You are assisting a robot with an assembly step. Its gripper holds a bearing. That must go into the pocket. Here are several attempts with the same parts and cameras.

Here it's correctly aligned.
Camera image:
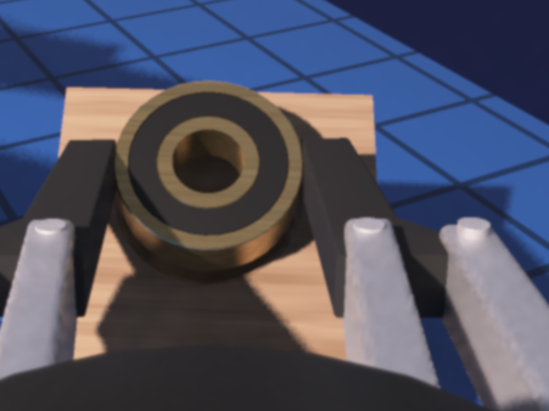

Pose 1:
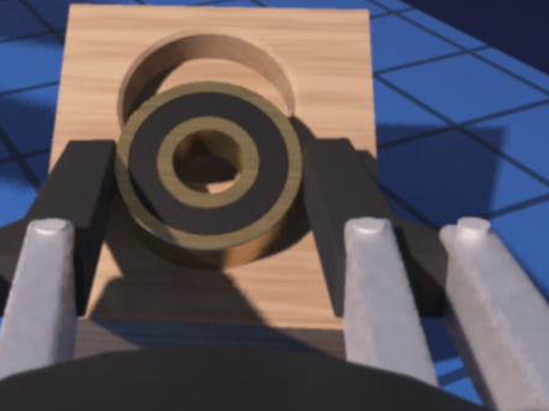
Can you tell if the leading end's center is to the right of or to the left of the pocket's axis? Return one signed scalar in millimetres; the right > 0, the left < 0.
-0.1

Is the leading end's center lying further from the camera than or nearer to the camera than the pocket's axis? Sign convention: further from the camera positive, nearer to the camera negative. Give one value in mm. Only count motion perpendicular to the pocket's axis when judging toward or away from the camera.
-19.5

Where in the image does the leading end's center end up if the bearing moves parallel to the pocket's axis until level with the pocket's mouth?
x=208, y=185

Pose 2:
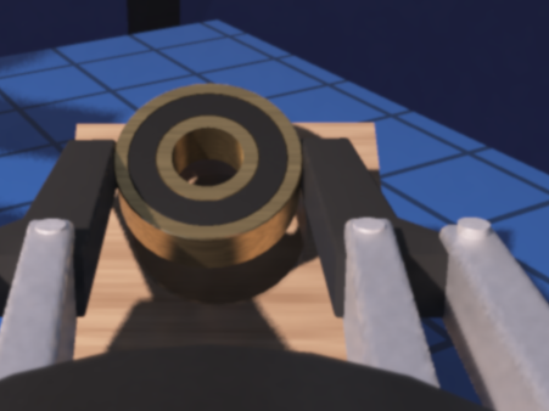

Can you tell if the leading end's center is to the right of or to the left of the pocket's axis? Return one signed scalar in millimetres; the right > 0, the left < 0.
-1.9

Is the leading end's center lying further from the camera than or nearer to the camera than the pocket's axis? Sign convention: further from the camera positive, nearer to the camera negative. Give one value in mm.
1.3

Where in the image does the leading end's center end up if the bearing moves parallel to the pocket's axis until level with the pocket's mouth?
x=209, y=215

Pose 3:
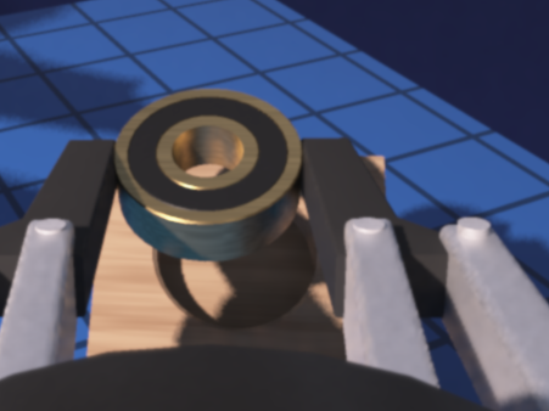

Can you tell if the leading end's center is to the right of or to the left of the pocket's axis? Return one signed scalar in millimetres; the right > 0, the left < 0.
-6.3

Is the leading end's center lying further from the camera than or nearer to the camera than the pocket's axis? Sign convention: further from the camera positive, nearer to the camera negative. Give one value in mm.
0.2

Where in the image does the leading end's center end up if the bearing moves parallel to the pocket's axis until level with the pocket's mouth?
x=209, y=247

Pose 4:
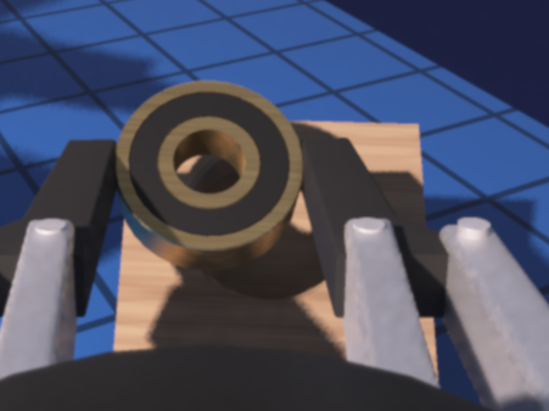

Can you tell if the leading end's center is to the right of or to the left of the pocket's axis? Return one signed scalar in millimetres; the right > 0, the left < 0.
-13.4

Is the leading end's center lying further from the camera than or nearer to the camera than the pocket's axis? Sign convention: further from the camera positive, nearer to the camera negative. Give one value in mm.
-3.1

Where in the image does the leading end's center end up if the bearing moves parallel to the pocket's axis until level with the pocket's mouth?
x=207, y=226

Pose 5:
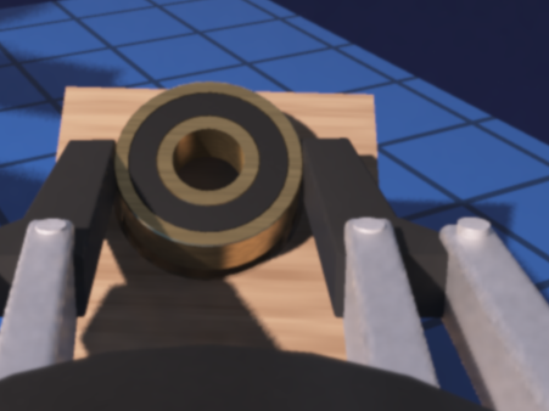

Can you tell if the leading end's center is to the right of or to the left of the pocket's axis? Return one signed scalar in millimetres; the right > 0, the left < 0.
0.0

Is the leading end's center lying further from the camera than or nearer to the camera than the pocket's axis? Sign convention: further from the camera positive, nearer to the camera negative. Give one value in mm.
0.1

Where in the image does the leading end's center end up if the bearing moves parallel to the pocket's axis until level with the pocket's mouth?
x=208, y=191

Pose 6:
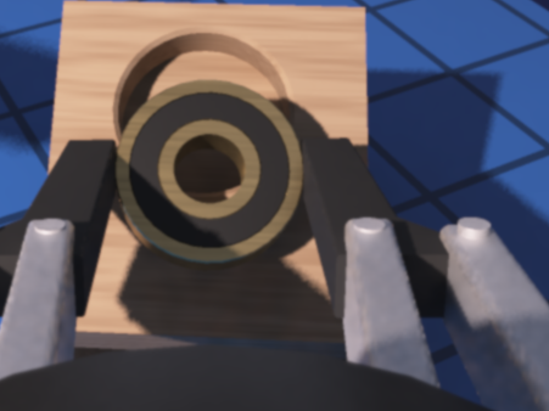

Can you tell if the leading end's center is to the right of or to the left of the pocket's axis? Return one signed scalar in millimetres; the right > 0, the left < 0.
0.6

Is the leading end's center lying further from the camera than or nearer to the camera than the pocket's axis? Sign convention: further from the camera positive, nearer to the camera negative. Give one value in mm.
-17.6

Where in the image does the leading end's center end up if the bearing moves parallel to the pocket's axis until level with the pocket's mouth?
x=207, y=187
